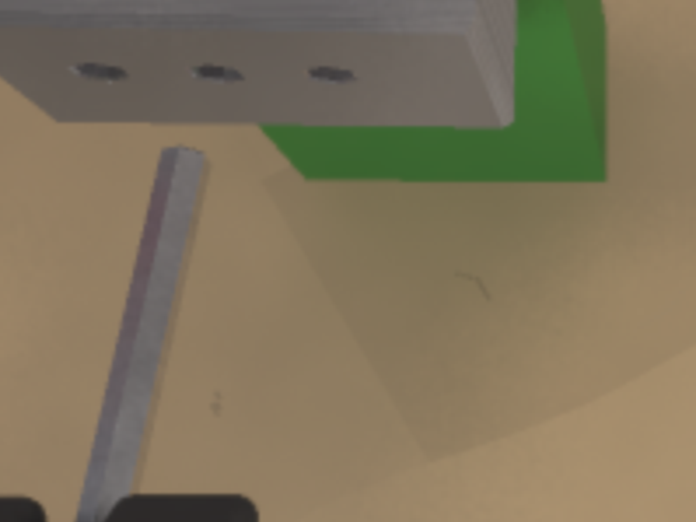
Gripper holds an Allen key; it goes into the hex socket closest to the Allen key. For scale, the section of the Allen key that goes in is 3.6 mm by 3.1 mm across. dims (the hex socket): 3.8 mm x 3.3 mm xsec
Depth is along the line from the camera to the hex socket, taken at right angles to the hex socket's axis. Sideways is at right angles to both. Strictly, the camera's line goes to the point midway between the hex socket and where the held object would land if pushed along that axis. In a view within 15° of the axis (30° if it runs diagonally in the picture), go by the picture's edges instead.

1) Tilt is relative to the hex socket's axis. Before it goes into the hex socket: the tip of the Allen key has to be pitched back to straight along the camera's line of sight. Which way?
Toward the lens

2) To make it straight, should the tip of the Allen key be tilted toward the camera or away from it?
The tip should be tilted 8° toward the camera.

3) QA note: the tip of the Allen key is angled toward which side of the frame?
Right

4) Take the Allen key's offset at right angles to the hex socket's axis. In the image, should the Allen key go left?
No

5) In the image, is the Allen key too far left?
Yes

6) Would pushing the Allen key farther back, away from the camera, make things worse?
No
